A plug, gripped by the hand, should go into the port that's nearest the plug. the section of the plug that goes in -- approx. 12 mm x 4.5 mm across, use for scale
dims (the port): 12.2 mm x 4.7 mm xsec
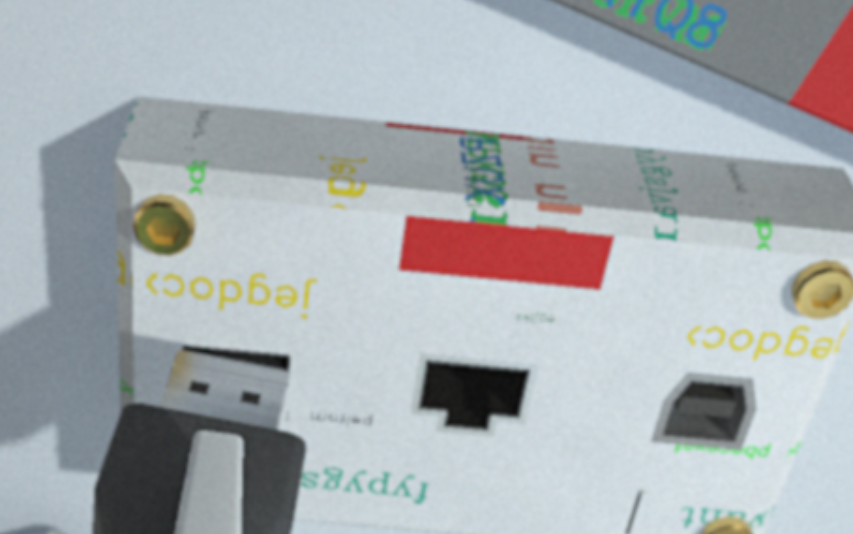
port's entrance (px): [235, 367]
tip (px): [231, 376]
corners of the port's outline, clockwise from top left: [182, 344], [291, 354], [288, 389], [181, 379]
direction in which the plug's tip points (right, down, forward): [0.10, -0.68, 0.73]
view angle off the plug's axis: 39 degrees
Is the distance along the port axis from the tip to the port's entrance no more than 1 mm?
no
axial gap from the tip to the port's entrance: 9.4 mm
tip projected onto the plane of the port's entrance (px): [239, 328]
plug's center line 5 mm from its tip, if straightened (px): [227, 403]
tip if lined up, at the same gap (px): [228, 415]
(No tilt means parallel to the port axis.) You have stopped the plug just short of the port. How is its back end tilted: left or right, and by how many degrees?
Left, 3°
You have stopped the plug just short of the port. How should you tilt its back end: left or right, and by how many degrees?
Right, 3°
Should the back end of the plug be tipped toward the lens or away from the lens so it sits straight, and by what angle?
Toward the lens, 3°
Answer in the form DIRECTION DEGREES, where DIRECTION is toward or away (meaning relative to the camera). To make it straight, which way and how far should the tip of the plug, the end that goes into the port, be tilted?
away 3
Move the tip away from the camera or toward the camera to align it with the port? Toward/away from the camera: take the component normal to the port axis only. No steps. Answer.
away
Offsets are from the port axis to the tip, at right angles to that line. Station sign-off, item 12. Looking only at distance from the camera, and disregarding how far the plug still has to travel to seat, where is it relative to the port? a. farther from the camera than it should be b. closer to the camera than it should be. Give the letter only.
b
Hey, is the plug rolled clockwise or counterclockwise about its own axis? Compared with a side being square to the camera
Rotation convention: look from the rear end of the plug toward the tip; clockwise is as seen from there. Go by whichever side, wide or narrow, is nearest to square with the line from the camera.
counterclockwise
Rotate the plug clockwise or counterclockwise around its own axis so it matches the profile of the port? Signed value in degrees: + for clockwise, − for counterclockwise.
-5
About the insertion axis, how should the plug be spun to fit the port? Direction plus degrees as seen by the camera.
CCW 5°
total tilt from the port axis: 5 degrees
